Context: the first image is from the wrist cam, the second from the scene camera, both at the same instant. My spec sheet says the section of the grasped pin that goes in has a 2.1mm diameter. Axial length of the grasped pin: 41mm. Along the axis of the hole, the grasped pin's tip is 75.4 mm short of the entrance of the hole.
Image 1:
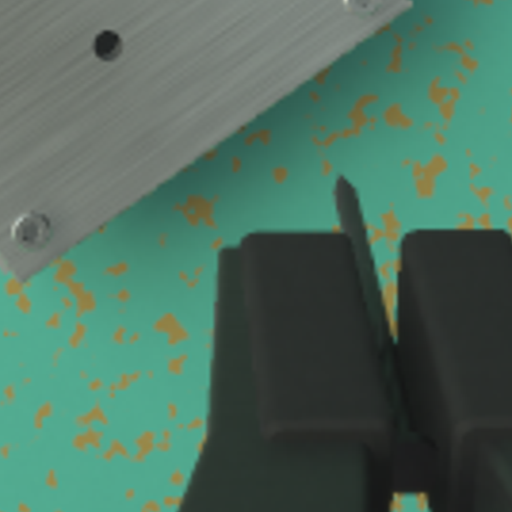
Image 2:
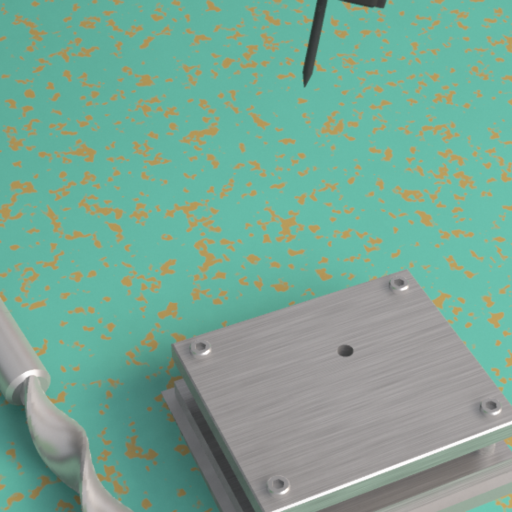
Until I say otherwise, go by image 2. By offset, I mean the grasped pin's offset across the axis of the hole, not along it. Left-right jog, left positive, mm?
-11.0 mm
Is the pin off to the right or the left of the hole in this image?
The left
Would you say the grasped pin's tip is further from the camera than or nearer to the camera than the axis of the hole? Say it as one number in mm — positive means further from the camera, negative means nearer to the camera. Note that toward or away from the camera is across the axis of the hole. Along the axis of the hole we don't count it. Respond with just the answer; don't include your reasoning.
2.3
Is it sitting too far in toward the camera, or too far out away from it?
Too far out away from it
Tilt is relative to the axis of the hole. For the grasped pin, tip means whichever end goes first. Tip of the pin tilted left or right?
Left
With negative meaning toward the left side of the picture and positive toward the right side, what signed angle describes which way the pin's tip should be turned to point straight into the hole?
+10°
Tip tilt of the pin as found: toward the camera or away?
As found, the tip is tilted 16° toward the camera.
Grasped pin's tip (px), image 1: (340, 175)
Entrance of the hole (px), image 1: (108, 45)
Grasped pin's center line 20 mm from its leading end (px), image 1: (370, 299)
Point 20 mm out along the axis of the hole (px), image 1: (130, 70)
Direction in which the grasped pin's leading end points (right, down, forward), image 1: [0.00, -0.37, 0.93]
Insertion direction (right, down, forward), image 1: [-0.14, -0.08, 0.99]
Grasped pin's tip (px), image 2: (304, 87)
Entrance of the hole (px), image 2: (345, 350)
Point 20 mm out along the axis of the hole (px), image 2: (348, 291)
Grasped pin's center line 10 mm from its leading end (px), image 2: (314, 41)
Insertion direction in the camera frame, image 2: [-0.04, 0.74, 0.68]
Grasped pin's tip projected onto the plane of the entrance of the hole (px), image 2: (300, 342)
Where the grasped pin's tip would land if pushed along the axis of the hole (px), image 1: (191, 50)
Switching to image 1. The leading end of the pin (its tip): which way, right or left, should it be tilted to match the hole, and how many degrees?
Left, 8°
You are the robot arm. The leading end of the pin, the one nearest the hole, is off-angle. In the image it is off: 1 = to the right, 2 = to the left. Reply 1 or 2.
1
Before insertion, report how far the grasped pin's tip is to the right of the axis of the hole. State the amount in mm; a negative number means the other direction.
11.2
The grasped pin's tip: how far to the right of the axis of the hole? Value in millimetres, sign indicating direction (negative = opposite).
11.2
